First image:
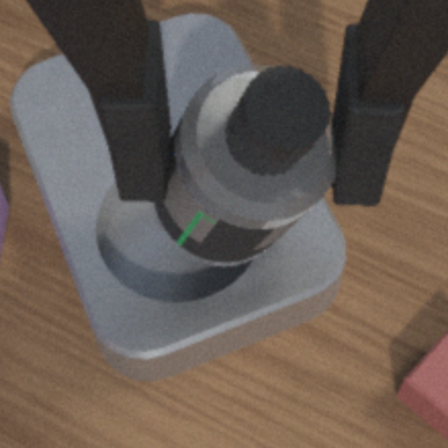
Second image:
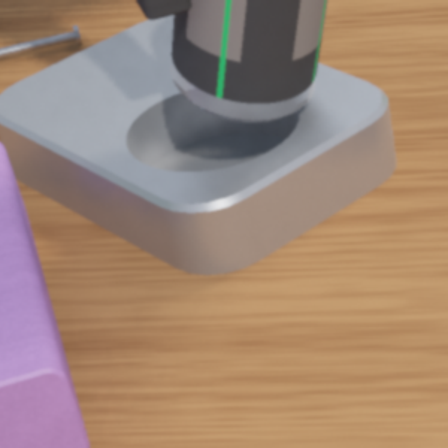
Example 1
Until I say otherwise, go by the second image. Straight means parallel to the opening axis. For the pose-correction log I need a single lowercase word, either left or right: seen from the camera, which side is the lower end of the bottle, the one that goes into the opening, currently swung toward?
left
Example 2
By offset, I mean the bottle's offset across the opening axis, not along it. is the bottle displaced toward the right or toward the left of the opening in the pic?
toward the right
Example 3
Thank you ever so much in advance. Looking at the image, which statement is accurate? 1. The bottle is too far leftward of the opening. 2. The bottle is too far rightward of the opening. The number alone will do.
2
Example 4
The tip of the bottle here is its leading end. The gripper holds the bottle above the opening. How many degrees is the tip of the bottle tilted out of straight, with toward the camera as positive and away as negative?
-9°
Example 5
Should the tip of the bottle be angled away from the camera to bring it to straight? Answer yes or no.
no
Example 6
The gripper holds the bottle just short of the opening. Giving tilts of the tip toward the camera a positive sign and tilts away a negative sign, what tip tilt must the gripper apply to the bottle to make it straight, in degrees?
+9°
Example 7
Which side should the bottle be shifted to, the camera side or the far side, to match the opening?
The camera side, 3.9 mm.
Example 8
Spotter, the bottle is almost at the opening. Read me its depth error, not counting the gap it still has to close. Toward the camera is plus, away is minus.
-3.9 mm
